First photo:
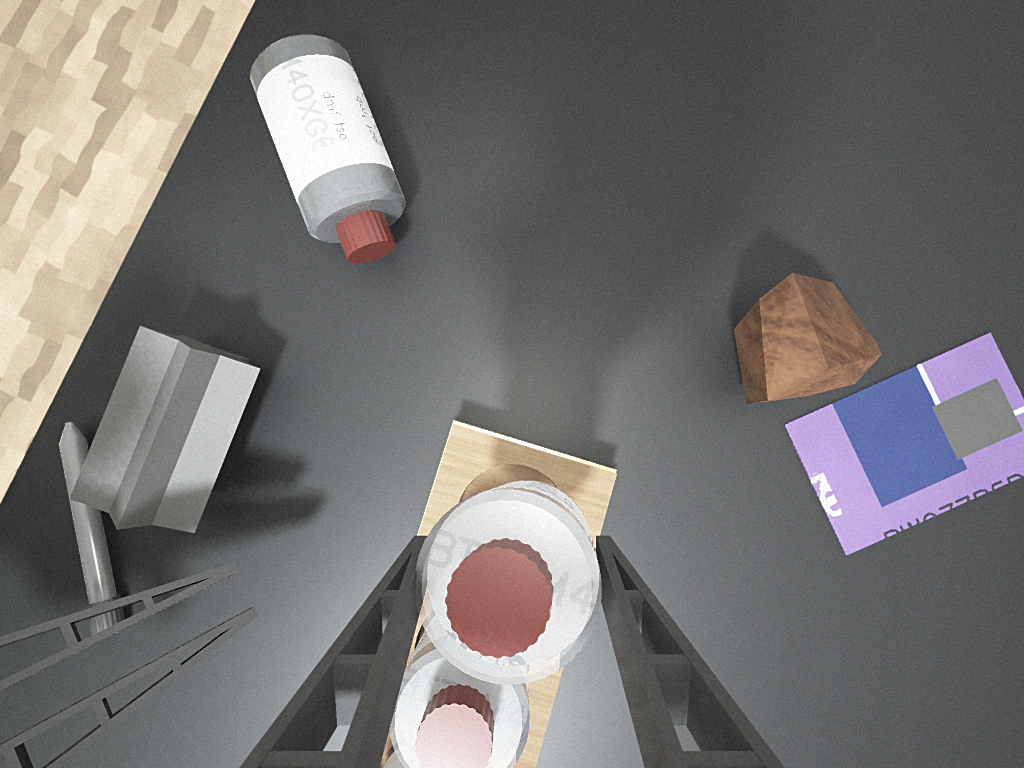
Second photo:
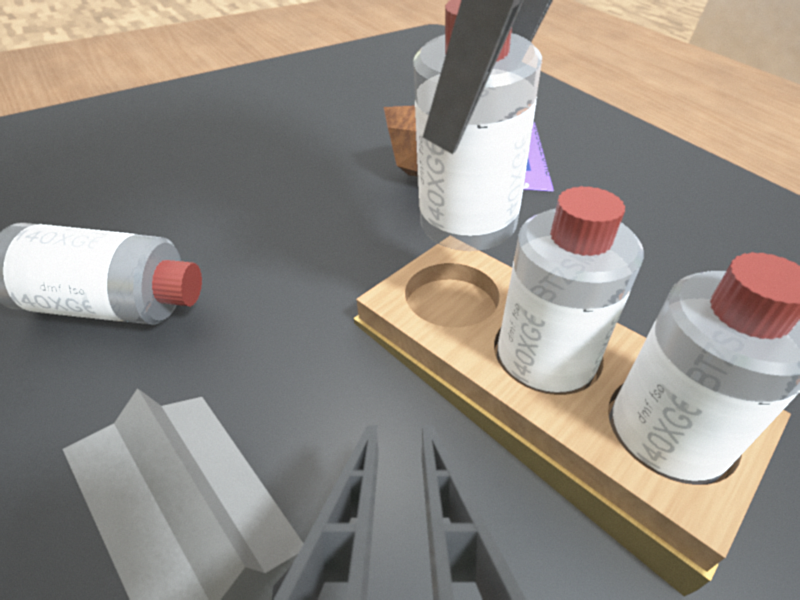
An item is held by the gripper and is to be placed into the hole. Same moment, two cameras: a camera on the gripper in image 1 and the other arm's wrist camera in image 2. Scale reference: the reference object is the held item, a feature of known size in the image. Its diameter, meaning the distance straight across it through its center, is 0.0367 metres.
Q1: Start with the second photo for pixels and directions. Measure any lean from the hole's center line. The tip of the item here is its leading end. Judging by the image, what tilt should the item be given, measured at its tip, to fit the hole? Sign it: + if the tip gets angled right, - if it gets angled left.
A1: -2°
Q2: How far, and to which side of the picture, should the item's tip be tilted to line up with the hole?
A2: 2° to the left
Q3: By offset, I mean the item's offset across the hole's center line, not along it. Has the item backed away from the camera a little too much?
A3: Yes
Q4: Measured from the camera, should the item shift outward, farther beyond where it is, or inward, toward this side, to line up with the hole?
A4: Inward
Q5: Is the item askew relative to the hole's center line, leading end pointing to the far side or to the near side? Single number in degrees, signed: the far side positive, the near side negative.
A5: +5
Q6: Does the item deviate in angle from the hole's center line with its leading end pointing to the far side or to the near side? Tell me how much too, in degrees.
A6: Far side, 5 degrees
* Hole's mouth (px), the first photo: [511, 521]
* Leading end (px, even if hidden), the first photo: [528, 542]
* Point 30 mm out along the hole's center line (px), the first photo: [511, 531]
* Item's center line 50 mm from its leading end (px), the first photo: [512, 574]
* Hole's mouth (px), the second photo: [451, 293]
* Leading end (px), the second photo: [468, 222]
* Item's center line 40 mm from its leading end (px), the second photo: [473, 125]
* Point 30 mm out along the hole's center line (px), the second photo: [456, 236]
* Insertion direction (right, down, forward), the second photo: [0.02, 0.72, 0.69]
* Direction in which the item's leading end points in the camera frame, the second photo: [0.07, 0.66, 0.75]
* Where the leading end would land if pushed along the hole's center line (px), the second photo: [462, 287]
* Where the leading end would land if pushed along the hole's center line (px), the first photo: [525, 528]
